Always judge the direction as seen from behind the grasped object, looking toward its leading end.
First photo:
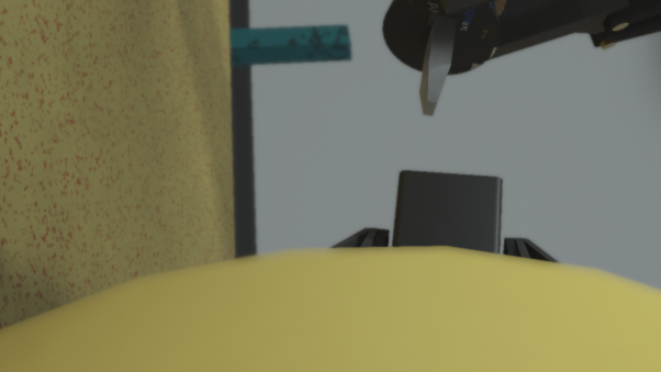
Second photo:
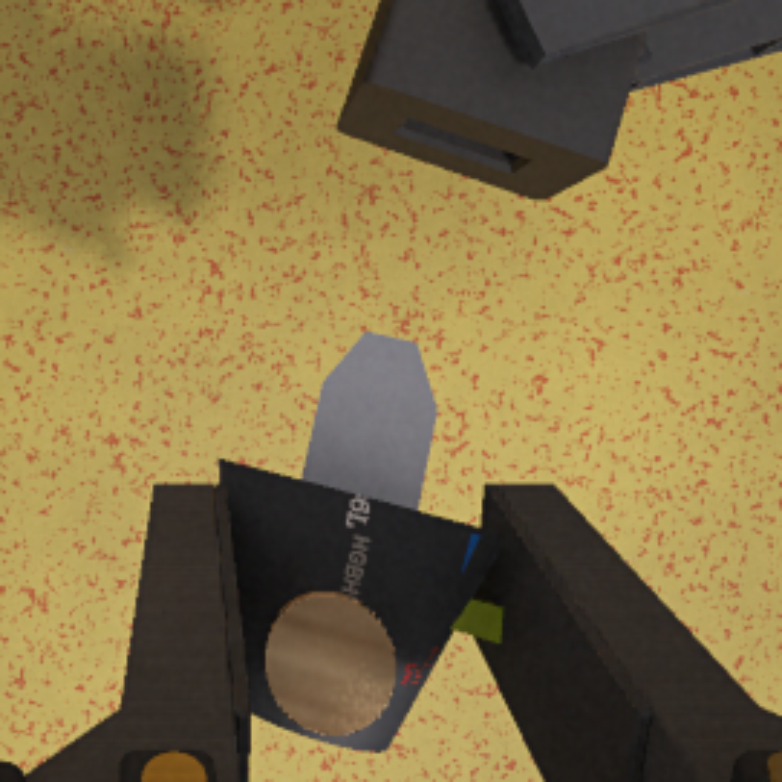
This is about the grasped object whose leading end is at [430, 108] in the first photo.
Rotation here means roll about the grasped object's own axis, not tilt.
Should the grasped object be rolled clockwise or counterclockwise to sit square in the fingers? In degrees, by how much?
clockwise, 8 deg
